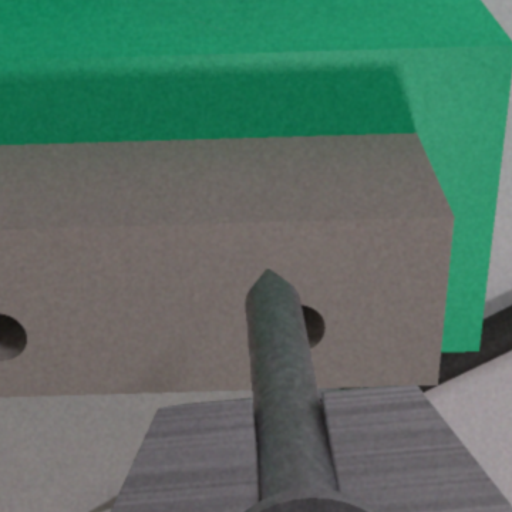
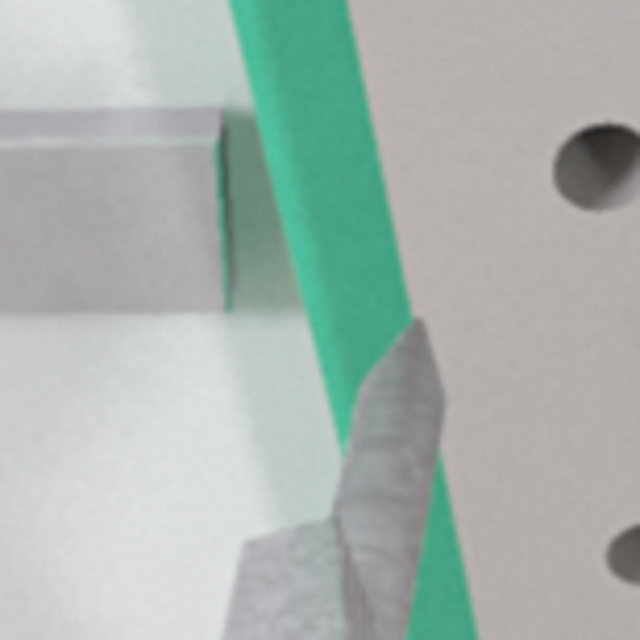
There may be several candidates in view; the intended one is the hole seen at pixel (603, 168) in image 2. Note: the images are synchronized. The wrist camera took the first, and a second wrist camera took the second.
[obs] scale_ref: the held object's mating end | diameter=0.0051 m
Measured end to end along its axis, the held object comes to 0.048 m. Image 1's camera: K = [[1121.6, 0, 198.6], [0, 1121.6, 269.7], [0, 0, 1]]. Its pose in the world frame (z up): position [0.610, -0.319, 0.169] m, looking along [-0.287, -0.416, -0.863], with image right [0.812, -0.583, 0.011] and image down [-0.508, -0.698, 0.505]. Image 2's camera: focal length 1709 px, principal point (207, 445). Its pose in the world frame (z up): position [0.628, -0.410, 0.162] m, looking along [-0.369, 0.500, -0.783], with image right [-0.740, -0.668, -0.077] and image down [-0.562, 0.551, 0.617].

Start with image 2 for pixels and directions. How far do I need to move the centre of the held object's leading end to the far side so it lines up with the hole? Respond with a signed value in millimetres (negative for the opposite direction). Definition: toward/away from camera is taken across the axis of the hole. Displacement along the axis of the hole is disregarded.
-4.2
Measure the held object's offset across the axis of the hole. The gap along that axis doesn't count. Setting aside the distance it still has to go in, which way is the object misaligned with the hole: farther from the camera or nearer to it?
Farther
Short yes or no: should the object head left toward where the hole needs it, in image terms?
No
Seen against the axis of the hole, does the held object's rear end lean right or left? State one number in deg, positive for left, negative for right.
8
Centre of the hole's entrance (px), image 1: (296, 329)
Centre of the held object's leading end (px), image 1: (268, 272)
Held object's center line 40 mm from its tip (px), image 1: (300, 501)
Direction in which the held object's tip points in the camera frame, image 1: [0.00, -0.38, 0.93]
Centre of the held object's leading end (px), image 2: (418, 322)
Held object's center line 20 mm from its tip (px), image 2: (373, 542)
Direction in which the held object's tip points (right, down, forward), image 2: [0.21, -0.64, 0.74]
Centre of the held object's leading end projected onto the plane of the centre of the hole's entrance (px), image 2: (416, 250)
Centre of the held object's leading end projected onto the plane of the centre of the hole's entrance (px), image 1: (263, 231)
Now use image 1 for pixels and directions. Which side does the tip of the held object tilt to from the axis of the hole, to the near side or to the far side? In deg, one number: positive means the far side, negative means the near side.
8
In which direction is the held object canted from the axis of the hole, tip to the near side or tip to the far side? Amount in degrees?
Far side, 8°
